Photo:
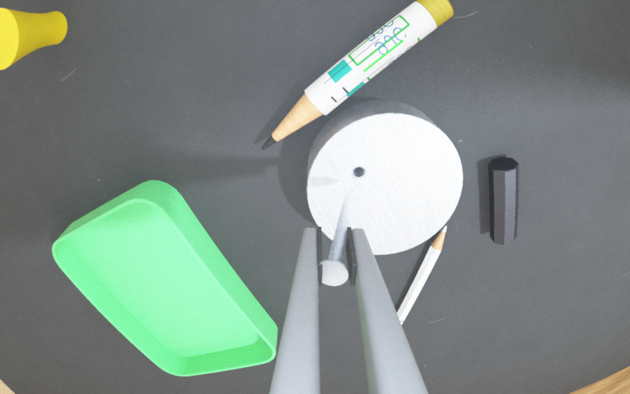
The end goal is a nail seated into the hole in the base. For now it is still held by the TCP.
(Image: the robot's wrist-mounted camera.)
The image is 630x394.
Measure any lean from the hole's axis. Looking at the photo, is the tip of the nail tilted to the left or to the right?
To the right.
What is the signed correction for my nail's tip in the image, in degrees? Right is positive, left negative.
-12°
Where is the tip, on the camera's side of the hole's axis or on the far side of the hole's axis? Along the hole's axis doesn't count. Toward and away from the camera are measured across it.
far side
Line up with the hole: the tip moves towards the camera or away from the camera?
towards
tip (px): (352,188)
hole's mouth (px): (359,173)
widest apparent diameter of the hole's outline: 11 px
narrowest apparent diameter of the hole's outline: 10 px
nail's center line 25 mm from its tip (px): (345,214)
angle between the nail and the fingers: 12 deg
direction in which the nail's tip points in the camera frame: [0.20, -0.49, 0.85]
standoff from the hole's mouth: 9.7 mm
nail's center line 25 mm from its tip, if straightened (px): (357,214)
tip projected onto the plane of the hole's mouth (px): (350,180)
